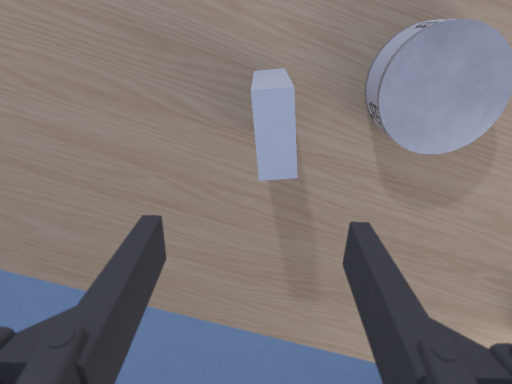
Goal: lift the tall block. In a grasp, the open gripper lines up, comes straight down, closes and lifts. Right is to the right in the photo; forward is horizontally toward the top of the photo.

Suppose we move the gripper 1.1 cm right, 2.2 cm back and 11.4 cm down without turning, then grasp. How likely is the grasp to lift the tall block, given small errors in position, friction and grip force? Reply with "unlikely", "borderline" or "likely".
borderline

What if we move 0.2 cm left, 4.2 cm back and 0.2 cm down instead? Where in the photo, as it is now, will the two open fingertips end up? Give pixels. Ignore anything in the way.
(173, 325) and (326, 330)

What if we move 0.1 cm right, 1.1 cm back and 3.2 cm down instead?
(189, 217) and (329, 222)
